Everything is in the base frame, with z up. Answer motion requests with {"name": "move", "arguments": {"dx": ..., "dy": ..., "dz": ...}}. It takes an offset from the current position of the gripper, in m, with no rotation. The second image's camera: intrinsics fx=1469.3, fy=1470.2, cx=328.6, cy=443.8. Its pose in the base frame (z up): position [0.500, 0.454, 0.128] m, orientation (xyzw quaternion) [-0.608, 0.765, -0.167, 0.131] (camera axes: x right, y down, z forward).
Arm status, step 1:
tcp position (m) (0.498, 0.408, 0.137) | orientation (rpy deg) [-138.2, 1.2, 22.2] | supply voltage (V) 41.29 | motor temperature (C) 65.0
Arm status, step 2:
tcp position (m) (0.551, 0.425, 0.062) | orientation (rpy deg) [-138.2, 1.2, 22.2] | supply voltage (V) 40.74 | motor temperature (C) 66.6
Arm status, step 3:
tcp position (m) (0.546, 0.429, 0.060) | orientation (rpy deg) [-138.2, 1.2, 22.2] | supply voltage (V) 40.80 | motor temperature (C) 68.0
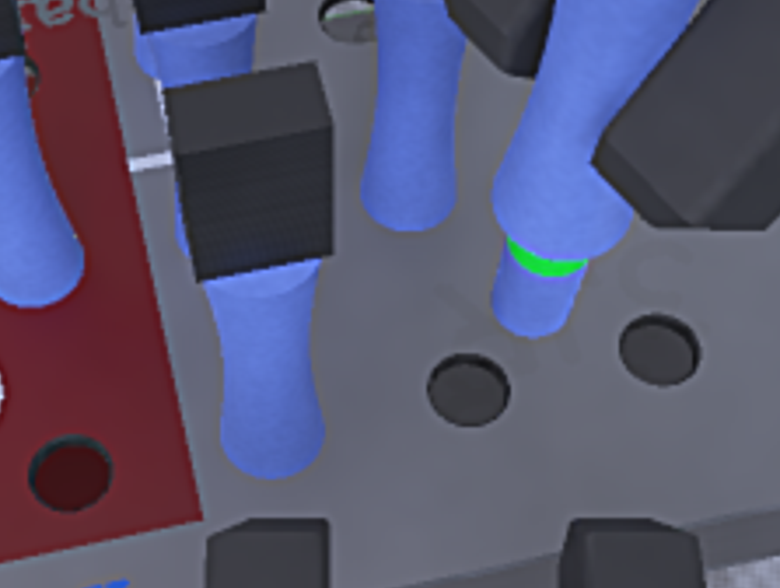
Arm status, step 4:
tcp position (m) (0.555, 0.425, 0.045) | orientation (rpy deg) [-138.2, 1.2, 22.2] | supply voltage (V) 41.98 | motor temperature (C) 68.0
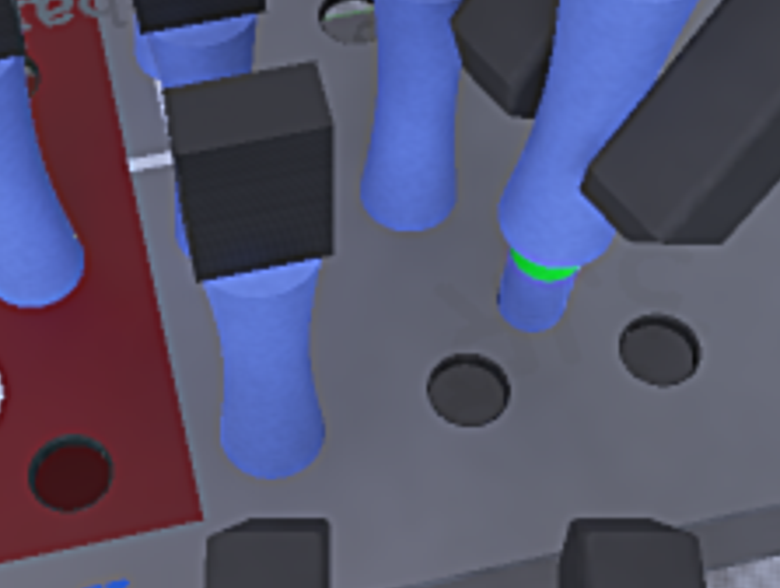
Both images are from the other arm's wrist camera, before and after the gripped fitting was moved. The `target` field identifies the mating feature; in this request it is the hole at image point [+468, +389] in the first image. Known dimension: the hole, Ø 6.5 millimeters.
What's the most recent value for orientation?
[-138.2, 1.2, 22.2]
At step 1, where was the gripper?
(0.498, 0.408, 0.137)
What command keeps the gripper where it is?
{"name": "move", "arguments": {"dx": 0.000, "dy": 0.000, "dz": 0.000}}
